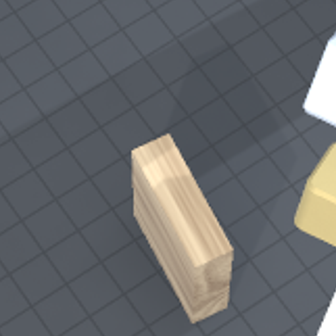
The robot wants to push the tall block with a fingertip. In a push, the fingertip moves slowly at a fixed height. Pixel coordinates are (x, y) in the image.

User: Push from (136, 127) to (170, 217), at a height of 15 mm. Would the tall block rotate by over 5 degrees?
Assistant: No
